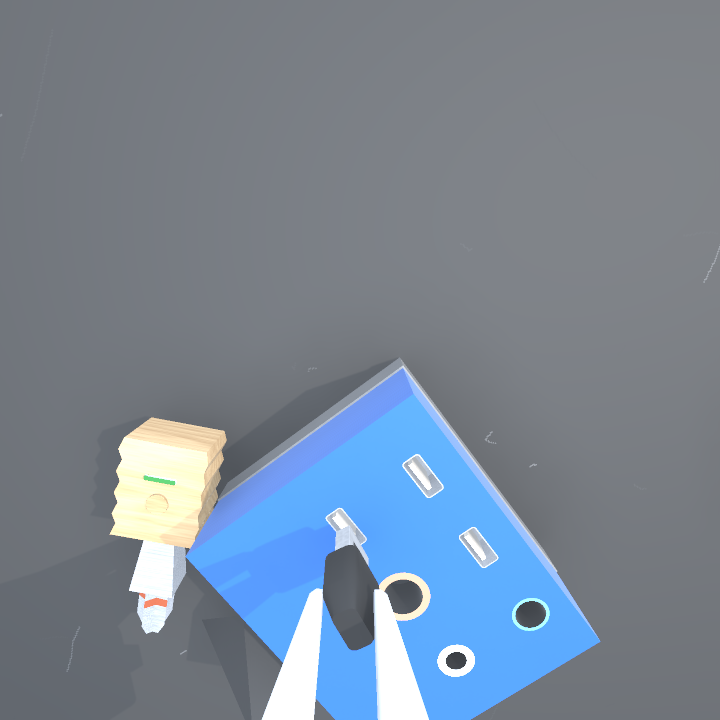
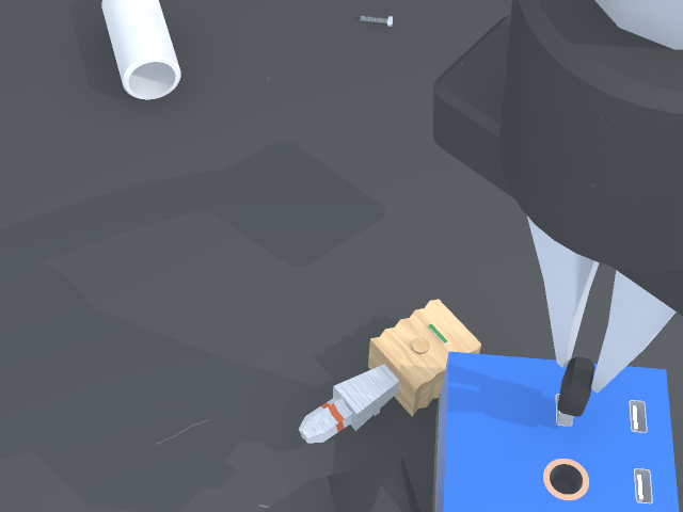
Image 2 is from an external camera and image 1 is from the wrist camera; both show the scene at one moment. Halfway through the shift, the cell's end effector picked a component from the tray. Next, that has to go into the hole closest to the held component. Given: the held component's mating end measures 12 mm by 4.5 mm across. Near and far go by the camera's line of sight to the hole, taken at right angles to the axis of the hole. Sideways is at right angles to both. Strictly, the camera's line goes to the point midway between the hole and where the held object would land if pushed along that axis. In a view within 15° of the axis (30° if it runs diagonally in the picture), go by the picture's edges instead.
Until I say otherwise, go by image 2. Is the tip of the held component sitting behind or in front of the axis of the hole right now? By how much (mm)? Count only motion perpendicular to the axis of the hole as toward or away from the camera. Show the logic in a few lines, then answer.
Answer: Image 2: leading end at (566, 411), hole at (563, 410)
Image 1: leading end at (352, 544), hole at (346, 528)
Let g be the gap along the axis, d the offset away from image 2's camera, and s the offset to the right in image 2
s ≈ 1.0 mm
In image 2 it looks -0.1 mm out along the axis: 0.51 g + 0.86 d = -0.1
In image 1 it looks 4.2 mm out along the axis: 0.52 g - 0.8 d - 0.31 s = 4.2
Solving: g = 4.4 mm, d = -2.8 mm
So: In front, 2.8 mm

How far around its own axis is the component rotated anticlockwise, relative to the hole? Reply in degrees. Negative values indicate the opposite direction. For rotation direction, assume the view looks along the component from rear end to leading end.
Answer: -10

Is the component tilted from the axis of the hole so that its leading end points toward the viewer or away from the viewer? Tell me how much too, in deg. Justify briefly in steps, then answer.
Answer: Leading end at (566, 411)
30 mm back along its center line: (581, 372)
If it were straight, that would be at (581, 370)
The difference has a component of 2.1 px toward the viewer
At about 2.39 px/mm, that's 2.1 / 2.39 = 0.9 mm
Its rear end leans asin(0.9 / 30) = 2° that way, so its leading end points away from the viewer
So: Away, 2°

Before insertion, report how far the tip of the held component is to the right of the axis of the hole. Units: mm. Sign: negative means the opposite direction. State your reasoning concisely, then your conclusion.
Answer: Leading end at (566, 411), hole at (563, 410)
Gap along the axis ≈ 4.4 mm
Pushed straight in, it lands at (564, 416)
Its miss has a component of 2.7 px to the right
Scale that way ≈ 2.74 px/mm
Offset = 2.7 / 2.74 = 1.0 mm
So: 1.0

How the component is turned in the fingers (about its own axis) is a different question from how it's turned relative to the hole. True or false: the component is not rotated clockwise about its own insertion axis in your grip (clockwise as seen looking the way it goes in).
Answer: True

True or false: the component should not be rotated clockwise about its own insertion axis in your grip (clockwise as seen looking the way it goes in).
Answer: False
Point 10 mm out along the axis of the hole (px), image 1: (345, 548)
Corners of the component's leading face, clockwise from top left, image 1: (335, 531), (349, 524), (368, 557), (354, 564)
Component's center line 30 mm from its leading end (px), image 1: (352, 625)
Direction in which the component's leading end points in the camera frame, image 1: [-0.02, -0.22, 0.97]
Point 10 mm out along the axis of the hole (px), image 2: (568, 396)
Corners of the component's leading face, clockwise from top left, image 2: (562, 395), (574, 398), (569, 426), (557, 423)
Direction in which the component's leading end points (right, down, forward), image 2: [-0.02, 0.56, 0.83]
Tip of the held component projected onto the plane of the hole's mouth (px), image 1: (352, 535)

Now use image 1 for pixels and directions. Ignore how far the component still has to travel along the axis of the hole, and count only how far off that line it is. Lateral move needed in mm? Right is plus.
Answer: -1.9 mm

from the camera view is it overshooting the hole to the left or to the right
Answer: to the right
